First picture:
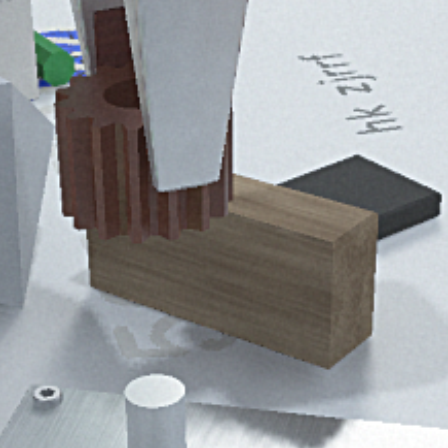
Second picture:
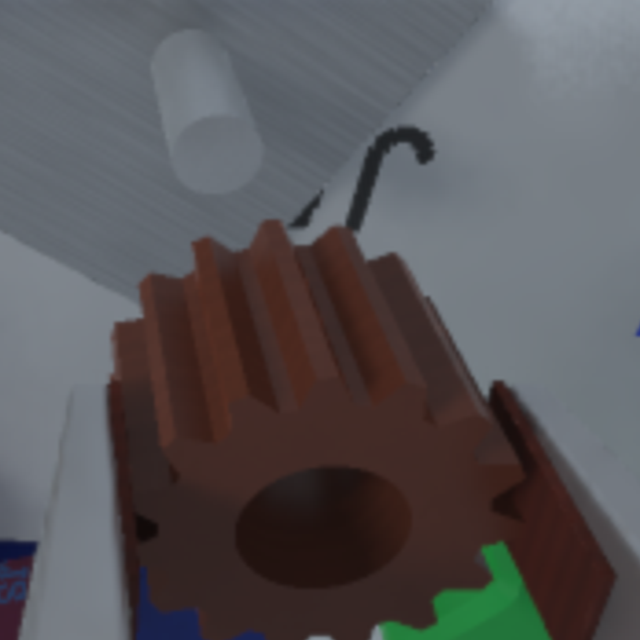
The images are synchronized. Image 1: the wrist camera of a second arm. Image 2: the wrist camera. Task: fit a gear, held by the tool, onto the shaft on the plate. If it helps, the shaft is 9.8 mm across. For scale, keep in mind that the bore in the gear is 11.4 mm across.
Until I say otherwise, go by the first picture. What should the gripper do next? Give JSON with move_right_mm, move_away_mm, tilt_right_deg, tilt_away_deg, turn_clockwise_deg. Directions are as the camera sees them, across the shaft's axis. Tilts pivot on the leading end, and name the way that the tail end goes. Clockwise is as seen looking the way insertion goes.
{"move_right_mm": 0.0, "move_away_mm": -0.6, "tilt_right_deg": 0, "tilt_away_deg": 0, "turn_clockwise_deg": 0}
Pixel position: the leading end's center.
(146, 202)
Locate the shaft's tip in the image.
(154, 390)
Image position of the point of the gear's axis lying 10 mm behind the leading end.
(144, 140)
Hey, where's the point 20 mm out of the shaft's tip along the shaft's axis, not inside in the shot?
(150, 281)
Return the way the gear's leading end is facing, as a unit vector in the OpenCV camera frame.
[0.08, 0.80, 0.60]
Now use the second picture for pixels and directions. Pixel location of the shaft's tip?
(217, 155)
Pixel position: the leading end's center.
(271, 355)
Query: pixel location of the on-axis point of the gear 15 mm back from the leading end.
(314, 502)
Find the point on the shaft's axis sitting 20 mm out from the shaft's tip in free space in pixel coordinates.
(249, 262)
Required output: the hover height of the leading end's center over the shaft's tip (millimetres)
33 mm
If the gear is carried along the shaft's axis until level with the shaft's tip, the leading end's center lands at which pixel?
(212, 153)
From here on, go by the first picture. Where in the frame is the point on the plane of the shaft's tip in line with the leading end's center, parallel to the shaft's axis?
(154, 389)
